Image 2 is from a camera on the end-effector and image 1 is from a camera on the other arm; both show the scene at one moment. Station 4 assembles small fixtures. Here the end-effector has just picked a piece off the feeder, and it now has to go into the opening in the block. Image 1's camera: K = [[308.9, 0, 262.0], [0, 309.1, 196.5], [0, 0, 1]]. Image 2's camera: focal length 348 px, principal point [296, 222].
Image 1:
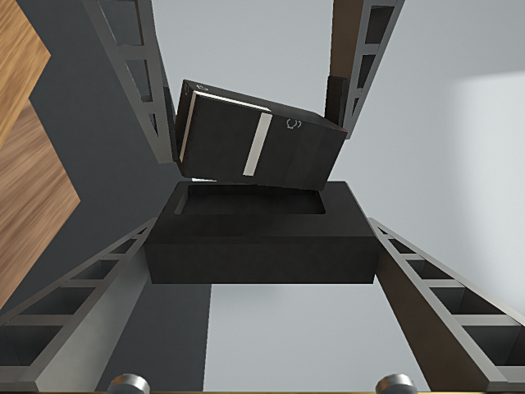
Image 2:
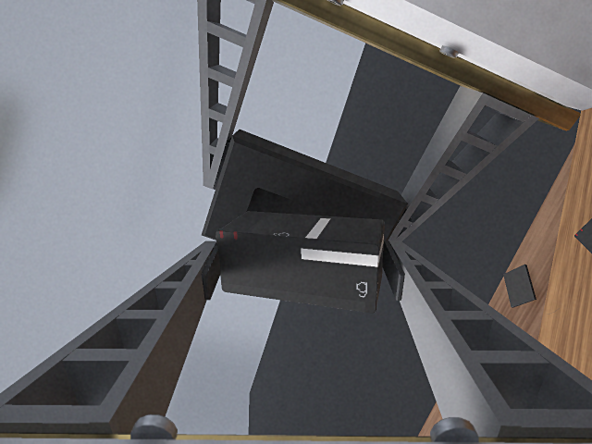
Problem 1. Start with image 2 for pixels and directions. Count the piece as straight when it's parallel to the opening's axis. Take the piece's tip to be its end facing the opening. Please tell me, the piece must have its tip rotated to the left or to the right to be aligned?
To the left.
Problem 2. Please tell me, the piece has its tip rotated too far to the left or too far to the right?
Too far to the right.
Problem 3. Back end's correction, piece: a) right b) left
a
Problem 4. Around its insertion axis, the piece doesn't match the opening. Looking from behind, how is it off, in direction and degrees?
Counter-clockwise by 24°
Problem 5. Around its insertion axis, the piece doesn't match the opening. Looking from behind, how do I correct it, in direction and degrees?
Clockwise by 24°
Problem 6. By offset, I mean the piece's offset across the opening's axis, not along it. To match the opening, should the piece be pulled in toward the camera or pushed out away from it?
Pushed out
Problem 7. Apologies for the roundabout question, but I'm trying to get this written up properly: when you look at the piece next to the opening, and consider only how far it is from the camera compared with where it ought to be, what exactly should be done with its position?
Move it farther from the camera
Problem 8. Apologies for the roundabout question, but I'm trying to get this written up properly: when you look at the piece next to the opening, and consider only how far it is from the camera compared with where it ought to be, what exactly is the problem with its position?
It's too close to the camera
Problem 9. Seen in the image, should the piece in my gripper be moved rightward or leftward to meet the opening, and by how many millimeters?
Leftward, 1 mm
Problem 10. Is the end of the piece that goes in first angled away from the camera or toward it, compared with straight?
away
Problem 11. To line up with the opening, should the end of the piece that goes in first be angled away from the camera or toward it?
toward
